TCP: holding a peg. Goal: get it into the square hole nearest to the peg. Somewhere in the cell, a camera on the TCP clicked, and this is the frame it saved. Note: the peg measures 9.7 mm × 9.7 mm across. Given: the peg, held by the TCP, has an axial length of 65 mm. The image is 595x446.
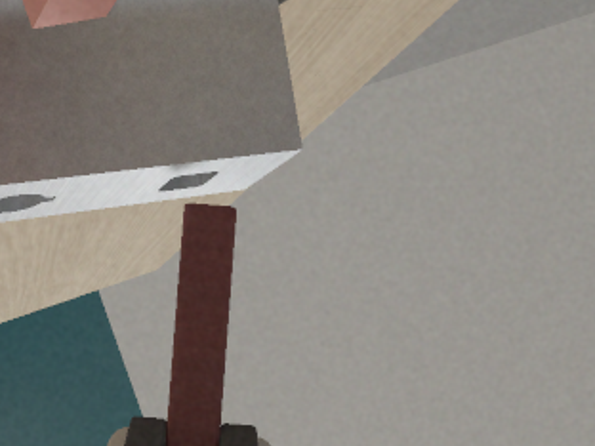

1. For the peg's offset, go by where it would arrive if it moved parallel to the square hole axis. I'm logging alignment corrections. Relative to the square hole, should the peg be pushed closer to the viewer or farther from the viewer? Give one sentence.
It should be pushed farther from the viewer.

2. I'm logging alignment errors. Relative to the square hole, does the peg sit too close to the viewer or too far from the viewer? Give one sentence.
It sits too close to the viewer.

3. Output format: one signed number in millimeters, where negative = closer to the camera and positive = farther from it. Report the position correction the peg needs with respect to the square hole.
5.9

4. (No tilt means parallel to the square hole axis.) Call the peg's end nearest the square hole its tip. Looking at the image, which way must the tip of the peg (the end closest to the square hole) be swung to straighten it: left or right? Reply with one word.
left

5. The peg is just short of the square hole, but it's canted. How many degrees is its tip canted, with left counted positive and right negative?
-15.0°

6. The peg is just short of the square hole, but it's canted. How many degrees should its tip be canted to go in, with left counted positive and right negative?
+15.0°

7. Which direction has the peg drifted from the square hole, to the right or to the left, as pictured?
It has drifted to the right.

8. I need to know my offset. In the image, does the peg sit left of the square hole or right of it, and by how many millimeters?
Right of it, 2.8 mm

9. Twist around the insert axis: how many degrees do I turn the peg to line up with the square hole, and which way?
20.2°, clockwise

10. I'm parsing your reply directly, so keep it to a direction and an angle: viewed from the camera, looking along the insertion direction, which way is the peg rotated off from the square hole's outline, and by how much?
counterclockwise 20.2°

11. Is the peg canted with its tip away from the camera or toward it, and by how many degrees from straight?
Tip away from the camera, 16.1°
